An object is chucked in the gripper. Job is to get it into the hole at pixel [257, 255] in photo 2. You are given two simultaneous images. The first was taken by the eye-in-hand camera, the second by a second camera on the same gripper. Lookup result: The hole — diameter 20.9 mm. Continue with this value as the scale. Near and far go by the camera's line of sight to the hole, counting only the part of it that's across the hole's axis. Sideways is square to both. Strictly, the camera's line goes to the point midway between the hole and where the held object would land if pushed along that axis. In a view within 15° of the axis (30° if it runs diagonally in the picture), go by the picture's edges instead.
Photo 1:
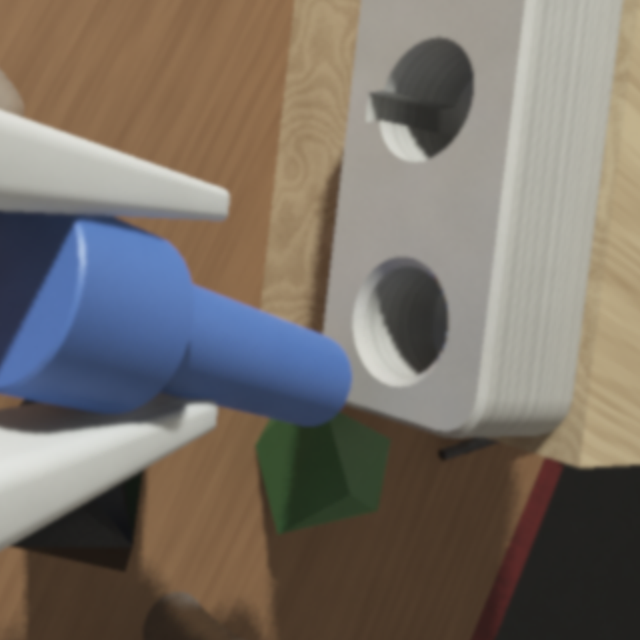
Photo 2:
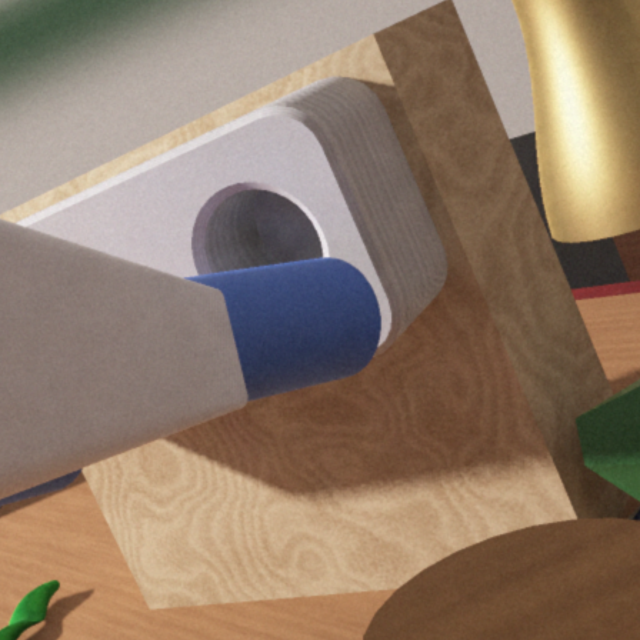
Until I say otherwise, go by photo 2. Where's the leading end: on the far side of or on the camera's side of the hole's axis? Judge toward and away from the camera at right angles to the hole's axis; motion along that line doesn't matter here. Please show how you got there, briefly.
Photo 2: leading end at [331, 318], hole at [257, 255]
Photo 1: leading end at [309, 379], hole at [397, 321]
Let g be the gap along the axis, d the offset away from photo 2's camera, and s the offset downward in photo 2
s ≈ 14.4 mm
In photo 2 it looks -3.1 mm out along the axis: 0.54 g + 0.84 d - 0.07 s = -3.1
In photo 1 it looks 12.3 mm across the axis (down is positive): -0.97 d + 0.23 s = 12.3
Solving: g = 10.5 mm, d = -9.3 mm
So: camera's side

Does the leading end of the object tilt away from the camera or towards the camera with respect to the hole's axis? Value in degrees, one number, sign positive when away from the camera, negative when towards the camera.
-6

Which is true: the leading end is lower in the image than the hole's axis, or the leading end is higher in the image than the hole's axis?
lower

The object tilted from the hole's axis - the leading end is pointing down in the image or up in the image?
down

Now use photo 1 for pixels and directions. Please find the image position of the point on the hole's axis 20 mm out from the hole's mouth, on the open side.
[313, 315]

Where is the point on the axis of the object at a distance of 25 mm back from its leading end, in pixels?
[234, 356]

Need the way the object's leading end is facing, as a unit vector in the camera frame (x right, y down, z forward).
[0.66, 0.25, 0.71]

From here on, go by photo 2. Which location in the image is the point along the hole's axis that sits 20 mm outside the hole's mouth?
[196, 299]

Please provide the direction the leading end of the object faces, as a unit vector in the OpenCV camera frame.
[0.81, -0.14, 0.57]

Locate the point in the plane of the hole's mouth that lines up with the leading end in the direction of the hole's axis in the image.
[357, 293]

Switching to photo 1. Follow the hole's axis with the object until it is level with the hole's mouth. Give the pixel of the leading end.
[350, 380]
